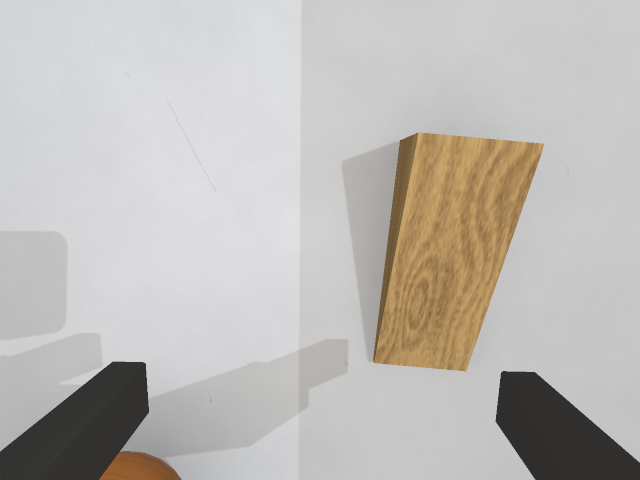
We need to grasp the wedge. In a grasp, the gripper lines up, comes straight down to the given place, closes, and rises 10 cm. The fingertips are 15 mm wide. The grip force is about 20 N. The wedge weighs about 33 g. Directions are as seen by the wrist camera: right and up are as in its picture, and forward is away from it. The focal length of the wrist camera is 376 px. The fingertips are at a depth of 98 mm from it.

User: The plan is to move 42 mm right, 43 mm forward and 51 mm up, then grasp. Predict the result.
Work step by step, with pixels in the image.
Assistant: Open fingertips: [311, 207] and [554, 211]
Their height above the table: 6 mm
Way in: clear.
The fingers overlap it by 19 mm from their tips.
Width at the pads: 38 mm
Once gripped, the pads press on it head-on.
Weight: about 33 g
Center of mass: [445, 234], 9 mm horizontally from the middle of where it's gripped
The pads can hold that.
Answer: It's held firmly, and lifts cleanly.
